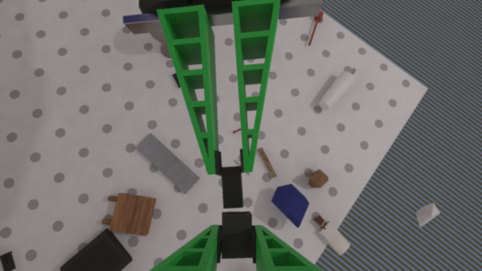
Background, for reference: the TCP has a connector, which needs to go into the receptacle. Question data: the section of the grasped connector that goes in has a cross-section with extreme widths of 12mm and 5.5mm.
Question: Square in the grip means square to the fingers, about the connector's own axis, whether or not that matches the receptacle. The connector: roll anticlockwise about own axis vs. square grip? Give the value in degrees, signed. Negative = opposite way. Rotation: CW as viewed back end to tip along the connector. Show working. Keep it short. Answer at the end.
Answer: Across its tip, its midline runs from (223, 208) to (243, 207)
Square in the fingers, that would run from (223, 208) to (243, 207)
So it's rolled about 0°
=> 0

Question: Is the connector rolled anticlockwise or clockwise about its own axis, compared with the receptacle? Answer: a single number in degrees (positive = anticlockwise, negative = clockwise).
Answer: -9

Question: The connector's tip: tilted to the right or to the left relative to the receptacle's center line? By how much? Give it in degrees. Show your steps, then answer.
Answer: Tip at (233, 207)
20 mm back along its center line: (231, 174)
If it were straight, that would be at (233, 174)
The difference has a component of 2.0 px to the left
At about 1.61 px/mm, that's 2.0 / 1.61 = 1.2 mm
Its back end leans asin(1.2 / 20) = 3° that way, so its tip points to the right
=> Right, 3°

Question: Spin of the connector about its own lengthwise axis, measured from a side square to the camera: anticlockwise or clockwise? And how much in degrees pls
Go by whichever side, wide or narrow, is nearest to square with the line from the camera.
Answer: Clockwise, 6°

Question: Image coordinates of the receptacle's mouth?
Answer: (236, 213)

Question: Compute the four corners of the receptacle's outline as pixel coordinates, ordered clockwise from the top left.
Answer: (225, 212), (246, 212), (247, 213), (225, 214)

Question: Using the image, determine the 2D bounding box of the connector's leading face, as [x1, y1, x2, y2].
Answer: [223, 206, 243, 208]

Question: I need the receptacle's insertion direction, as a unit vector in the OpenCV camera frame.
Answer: [0.00, 0.99, -0.12]

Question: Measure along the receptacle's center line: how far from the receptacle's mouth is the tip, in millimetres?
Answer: 2.5 mm

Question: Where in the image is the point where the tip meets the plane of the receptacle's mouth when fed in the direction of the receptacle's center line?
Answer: (233, 211)
